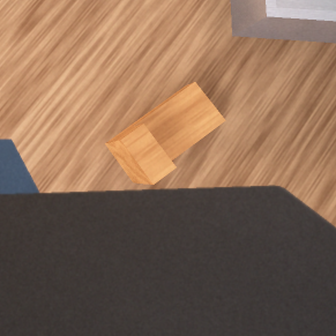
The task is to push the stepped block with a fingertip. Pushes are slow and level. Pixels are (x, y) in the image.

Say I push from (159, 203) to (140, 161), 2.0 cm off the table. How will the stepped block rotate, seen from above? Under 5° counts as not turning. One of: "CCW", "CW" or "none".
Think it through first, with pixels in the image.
In the image, it goes mostly up.
The center of mass is at (158, 137).
The push's line passes left of the center of mass.
Pushing up, left of the center of mass, turns it clockwise.
Answer: CW
